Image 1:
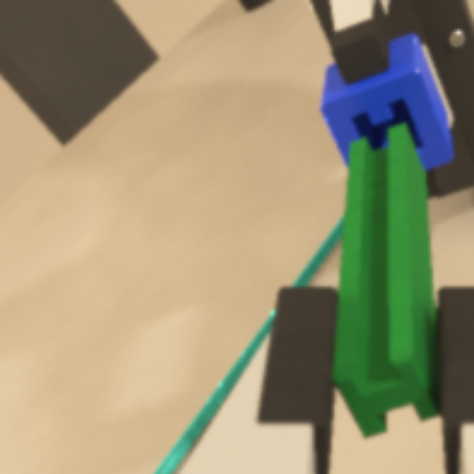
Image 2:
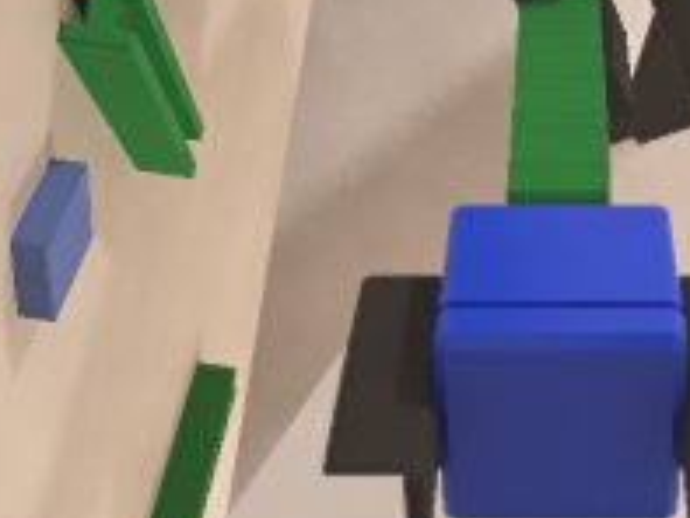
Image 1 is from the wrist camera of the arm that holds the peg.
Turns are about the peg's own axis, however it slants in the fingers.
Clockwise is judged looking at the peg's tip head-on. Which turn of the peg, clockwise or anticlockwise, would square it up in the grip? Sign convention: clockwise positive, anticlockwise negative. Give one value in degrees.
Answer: -22
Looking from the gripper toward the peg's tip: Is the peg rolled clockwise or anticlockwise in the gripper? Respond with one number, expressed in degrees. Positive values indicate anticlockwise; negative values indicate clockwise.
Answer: +22
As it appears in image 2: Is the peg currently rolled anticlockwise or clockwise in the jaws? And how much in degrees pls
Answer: clockwise, 22°
